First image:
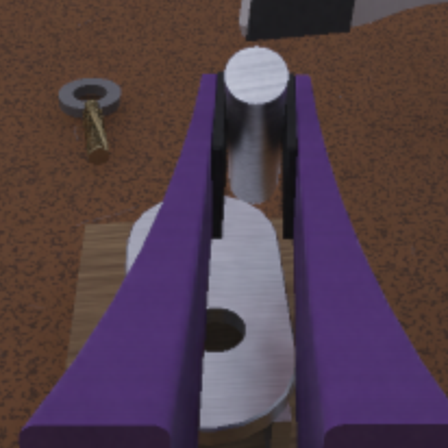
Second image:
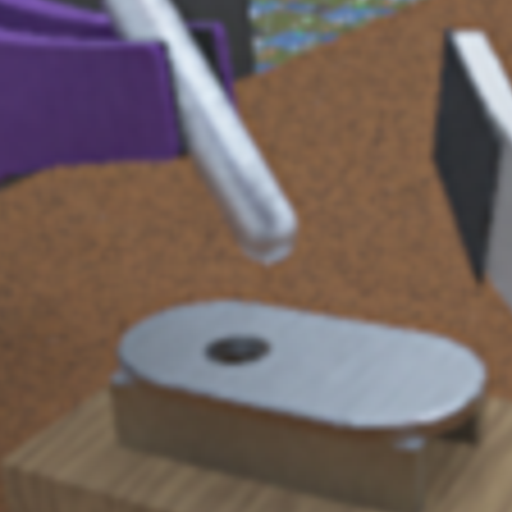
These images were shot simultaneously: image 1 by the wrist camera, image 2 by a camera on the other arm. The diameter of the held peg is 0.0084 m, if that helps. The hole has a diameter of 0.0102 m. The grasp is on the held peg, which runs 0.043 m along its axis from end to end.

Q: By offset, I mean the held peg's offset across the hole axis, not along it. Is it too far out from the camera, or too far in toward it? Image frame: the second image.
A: Too far in toward the camera, 12 mm.

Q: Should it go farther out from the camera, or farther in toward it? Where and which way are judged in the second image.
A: Farther out from the camera, 12 mm.

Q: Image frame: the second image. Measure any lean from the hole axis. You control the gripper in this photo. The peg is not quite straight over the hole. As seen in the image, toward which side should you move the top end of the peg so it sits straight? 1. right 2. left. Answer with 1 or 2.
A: 1

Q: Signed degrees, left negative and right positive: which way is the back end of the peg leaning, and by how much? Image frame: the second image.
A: -26°

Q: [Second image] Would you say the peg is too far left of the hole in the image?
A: No

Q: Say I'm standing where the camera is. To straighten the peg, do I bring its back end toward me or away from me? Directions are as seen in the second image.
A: Toward

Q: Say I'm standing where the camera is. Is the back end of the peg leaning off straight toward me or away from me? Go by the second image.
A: Away
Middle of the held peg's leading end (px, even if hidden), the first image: (253, 186)
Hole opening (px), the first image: (216, 329)
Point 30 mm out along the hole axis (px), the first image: (222, 181)
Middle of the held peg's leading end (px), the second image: (282, 257)
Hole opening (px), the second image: (237, 349)
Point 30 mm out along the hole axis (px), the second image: (221, 161)
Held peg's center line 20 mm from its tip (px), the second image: (209, 131)
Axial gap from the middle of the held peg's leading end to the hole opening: 20 mm
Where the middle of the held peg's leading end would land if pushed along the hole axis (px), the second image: (290, 383)
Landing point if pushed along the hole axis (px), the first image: (248, 275)

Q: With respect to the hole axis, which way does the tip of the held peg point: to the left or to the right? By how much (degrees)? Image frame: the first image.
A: 1° right

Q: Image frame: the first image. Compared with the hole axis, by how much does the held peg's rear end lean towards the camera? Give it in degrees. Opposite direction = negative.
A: +35
